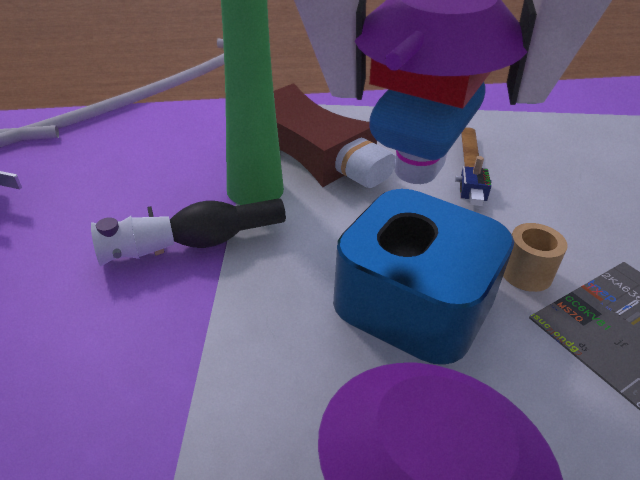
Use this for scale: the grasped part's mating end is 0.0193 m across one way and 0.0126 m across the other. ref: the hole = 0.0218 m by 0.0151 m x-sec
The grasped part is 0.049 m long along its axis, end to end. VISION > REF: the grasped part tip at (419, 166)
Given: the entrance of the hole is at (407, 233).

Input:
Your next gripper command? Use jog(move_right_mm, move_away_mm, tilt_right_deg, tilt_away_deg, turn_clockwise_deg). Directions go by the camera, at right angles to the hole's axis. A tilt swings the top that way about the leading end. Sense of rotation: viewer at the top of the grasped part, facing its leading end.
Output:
jog(0.0, -1.8, 1, 2, 3)
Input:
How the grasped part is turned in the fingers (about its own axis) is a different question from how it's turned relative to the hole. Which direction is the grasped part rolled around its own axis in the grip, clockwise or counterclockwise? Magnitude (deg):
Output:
20.9° clockwise
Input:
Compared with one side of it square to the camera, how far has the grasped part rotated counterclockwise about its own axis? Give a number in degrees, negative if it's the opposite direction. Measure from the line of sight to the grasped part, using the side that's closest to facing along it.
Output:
-17.0
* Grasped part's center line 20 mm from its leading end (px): (429, 105)
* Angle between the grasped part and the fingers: 4.7°
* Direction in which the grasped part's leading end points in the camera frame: [-0.01, 0.74, 0.68]
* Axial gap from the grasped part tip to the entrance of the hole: 25 mm
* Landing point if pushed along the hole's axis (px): (408, 230)
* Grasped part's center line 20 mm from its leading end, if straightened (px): (430, 104)
